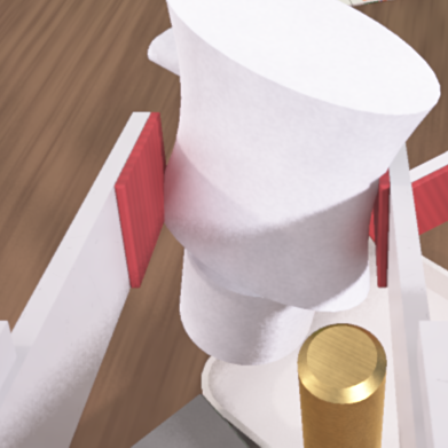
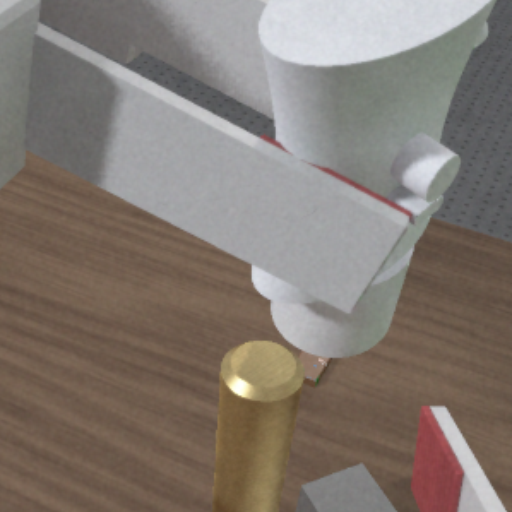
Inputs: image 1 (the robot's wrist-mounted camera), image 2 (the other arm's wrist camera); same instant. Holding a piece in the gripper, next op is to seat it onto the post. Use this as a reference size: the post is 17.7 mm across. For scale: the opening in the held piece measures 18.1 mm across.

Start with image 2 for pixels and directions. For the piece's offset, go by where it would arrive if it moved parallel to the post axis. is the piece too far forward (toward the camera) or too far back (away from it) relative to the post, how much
too far back, 17.5 mm
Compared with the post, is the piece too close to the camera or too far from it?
Too far
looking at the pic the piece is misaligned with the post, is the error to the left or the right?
to the right
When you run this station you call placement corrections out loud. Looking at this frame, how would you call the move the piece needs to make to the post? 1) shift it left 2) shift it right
1
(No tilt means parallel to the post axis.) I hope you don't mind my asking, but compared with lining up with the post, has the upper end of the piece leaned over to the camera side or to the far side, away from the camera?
Camera side
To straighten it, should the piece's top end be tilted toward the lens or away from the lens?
Away from the lens, 11 degrees.
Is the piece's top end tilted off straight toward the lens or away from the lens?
Toward the lens, 11 degrees.
